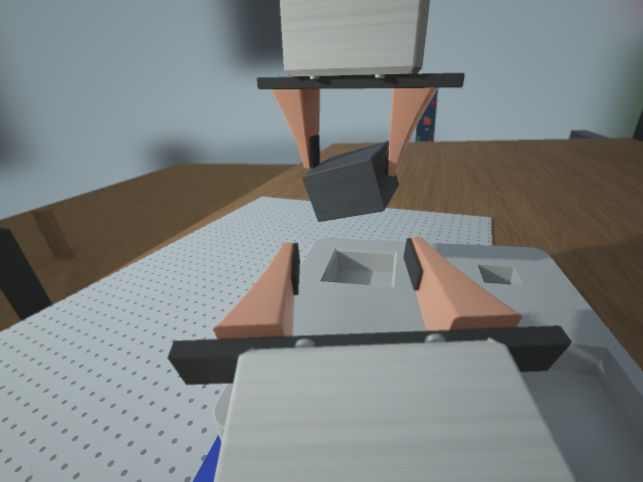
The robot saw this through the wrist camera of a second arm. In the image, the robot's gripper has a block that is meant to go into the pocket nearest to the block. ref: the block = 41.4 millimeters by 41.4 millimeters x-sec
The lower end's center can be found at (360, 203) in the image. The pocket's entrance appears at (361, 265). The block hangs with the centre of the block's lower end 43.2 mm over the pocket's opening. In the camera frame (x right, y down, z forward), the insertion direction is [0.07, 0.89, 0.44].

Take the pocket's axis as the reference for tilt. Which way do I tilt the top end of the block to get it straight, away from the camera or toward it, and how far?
Toward the camera, 1.9 degrees
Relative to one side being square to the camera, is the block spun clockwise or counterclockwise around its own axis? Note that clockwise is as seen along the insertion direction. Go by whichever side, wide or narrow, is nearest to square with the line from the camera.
Clockwise
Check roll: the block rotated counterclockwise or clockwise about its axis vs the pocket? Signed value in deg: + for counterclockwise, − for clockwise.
-8.8
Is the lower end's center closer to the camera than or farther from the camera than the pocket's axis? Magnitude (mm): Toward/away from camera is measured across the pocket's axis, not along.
1.4 mm farther
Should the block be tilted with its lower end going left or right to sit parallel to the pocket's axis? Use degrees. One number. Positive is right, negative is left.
-14.8
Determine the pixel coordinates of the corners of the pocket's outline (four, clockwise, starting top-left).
(337, 249), (394, 252), (391, 285), (323, 279)
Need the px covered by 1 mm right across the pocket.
1.5
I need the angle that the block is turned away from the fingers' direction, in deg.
18.2
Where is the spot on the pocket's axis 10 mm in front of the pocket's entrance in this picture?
(360, 252)
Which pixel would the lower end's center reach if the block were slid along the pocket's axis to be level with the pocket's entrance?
(361, 264)
